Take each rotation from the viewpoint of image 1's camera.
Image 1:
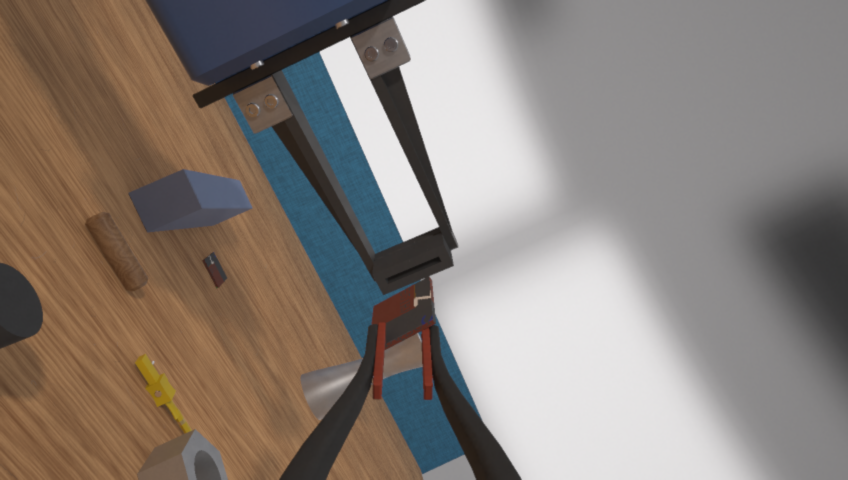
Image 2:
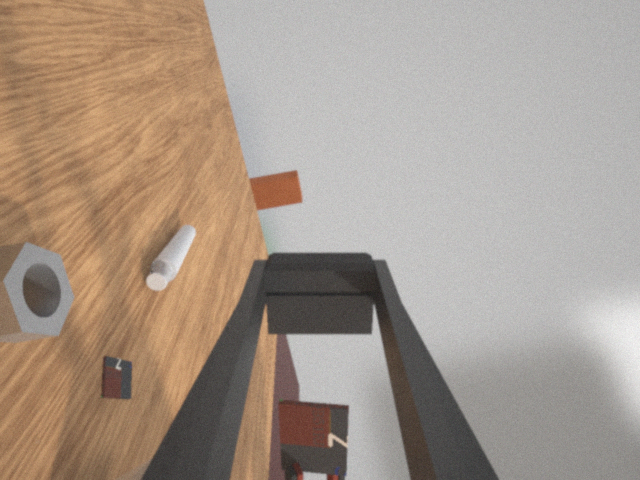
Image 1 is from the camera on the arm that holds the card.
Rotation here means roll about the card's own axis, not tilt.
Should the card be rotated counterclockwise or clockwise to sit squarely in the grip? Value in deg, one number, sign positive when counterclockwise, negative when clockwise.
-32
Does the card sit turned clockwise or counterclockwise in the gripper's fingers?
Counterclockwise
